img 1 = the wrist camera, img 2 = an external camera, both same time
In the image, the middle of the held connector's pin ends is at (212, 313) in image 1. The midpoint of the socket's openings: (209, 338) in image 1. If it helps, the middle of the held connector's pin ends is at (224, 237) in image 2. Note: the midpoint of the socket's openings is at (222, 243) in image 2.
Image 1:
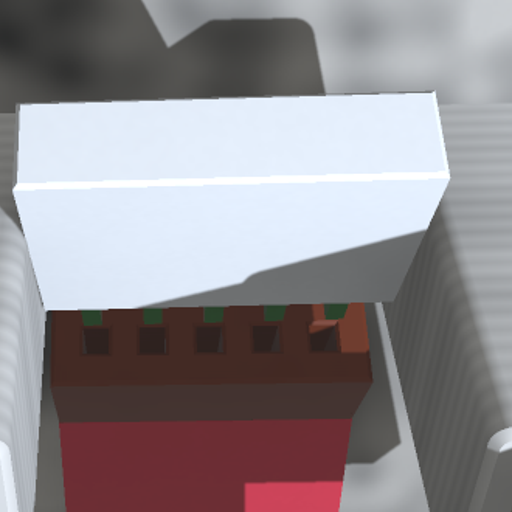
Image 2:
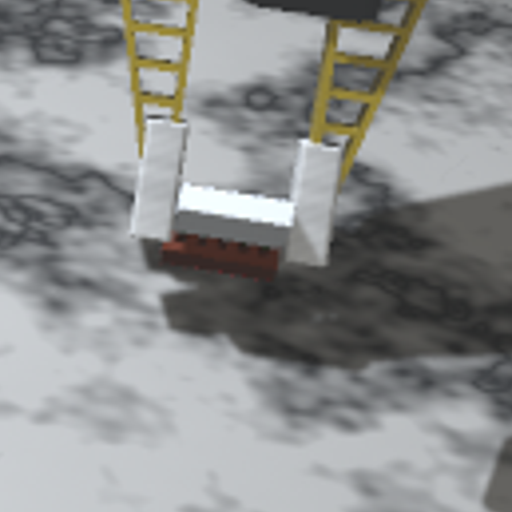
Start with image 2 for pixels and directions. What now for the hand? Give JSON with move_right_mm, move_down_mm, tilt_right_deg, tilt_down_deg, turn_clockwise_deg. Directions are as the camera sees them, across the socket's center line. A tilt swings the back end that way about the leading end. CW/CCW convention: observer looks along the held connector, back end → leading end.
{"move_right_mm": 0.0, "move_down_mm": -0.1, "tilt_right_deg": -1, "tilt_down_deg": -1, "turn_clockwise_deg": 0}
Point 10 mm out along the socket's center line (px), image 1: (215, 300)
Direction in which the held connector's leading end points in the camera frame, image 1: [0.03, 0.52, 0.85]
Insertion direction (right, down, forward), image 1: [0.01, 0.51, 0.86]
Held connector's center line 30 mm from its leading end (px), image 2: (236, 207)
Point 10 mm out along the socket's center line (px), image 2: (225, 233)
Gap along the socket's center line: 6.4 mm
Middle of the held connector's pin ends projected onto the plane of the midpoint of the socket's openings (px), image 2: (222, 244)
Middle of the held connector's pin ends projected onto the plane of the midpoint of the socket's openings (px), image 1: (209, 337)
